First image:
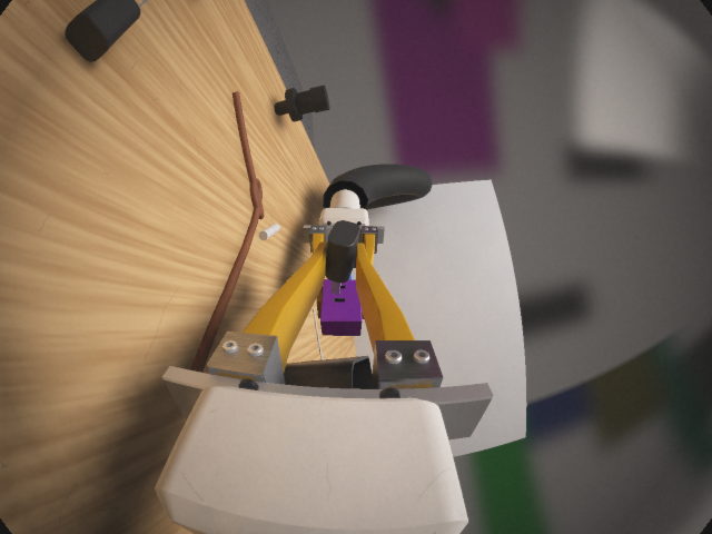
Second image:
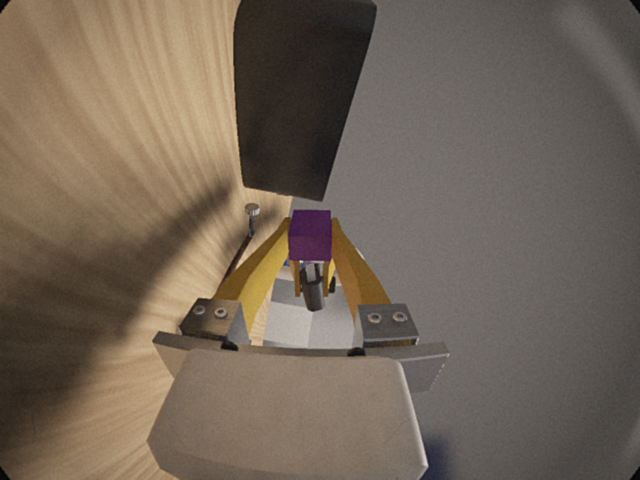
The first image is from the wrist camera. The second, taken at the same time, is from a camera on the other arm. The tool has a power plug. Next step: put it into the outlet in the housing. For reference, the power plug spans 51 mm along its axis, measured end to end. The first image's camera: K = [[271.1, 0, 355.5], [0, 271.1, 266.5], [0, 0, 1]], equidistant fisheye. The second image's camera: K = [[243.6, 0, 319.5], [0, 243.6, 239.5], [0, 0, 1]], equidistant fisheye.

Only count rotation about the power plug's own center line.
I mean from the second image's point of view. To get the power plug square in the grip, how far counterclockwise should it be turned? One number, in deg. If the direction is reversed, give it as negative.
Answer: -14
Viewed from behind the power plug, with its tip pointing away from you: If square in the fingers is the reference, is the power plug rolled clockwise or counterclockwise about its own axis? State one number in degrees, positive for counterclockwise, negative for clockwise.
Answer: -14
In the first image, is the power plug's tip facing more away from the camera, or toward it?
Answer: away
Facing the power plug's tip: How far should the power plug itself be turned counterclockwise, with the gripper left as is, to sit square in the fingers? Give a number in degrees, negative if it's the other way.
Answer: -14
